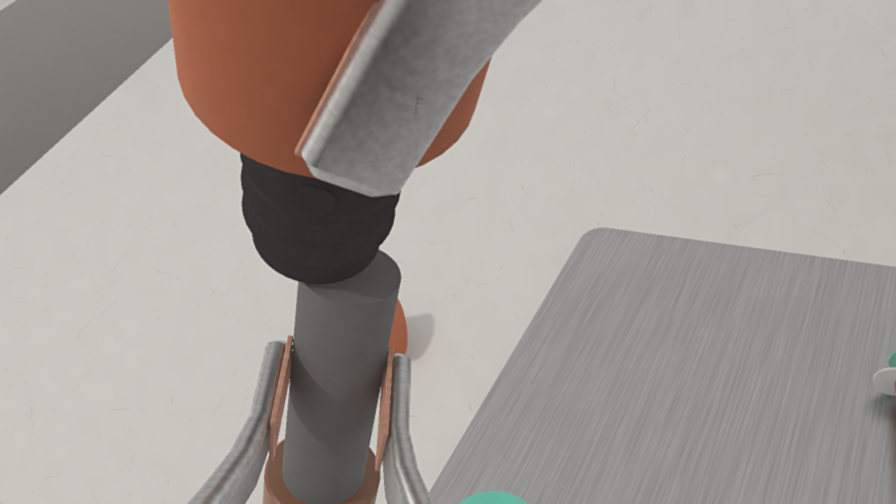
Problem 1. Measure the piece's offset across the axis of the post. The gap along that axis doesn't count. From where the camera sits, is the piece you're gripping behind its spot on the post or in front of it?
Behind
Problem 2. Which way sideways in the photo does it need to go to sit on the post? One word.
right
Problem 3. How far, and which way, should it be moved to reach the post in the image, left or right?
7 mm right
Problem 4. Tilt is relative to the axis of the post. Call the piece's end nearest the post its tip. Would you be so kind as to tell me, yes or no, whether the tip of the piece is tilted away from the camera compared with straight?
Yes
